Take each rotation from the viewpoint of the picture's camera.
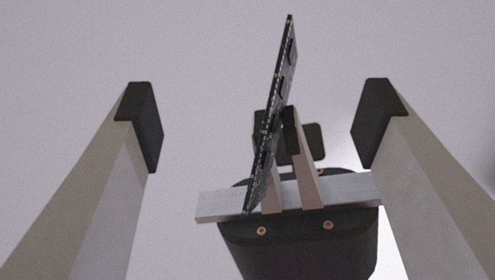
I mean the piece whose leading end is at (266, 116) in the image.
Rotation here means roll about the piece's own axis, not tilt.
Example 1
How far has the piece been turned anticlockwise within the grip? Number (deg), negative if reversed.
-21.3
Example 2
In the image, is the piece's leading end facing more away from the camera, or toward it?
Toward
